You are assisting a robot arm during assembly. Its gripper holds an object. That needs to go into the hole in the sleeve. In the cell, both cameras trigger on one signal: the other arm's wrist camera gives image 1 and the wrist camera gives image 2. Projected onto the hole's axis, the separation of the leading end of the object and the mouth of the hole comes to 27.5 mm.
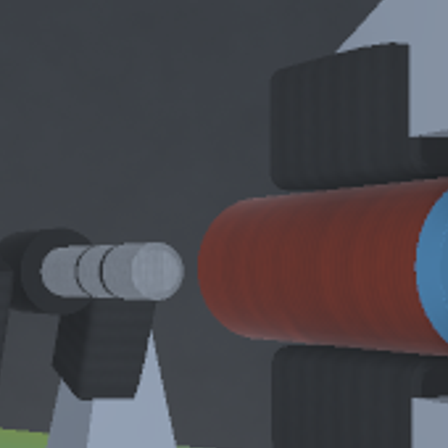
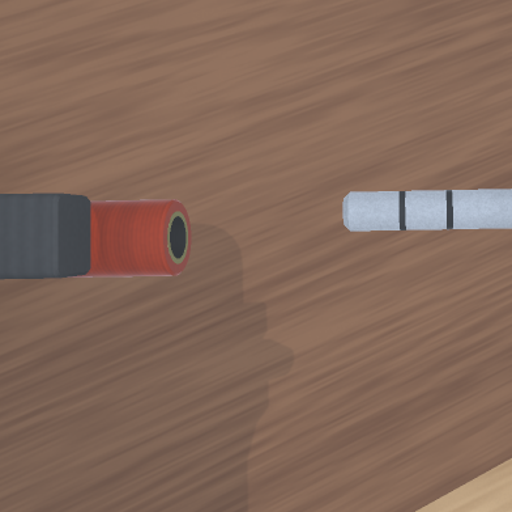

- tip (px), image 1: (161, 271)
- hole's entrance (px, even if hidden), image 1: (258, 268)
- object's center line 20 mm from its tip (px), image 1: (90, 271)
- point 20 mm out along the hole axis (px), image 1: (160, 269)
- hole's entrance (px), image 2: (178, 237)
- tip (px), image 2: (344, 211)
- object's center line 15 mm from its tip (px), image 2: (436, 209)
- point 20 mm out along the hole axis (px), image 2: (299, 235)
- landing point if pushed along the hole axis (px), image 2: (177, 214)
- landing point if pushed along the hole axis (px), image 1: (294, 270)
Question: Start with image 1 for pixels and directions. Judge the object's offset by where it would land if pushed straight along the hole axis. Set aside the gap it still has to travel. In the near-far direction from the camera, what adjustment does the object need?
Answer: Move it nearer the camera.
